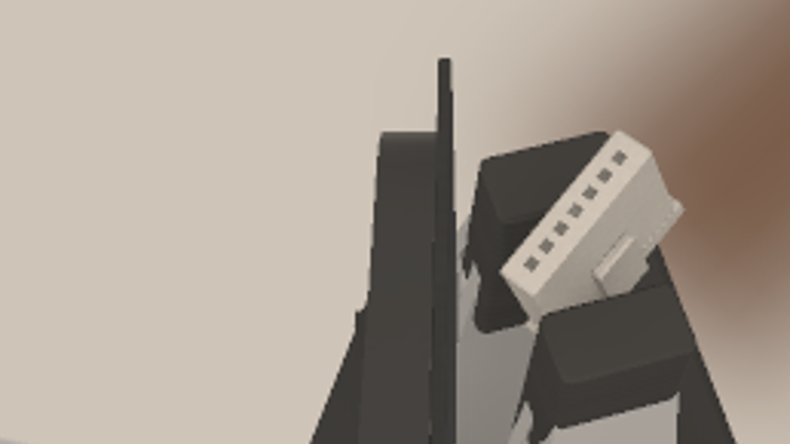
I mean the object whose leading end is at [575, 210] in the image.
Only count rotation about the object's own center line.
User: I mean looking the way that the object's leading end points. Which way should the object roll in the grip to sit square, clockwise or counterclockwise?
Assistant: counterclockwise

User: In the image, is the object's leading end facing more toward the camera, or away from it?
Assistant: toward
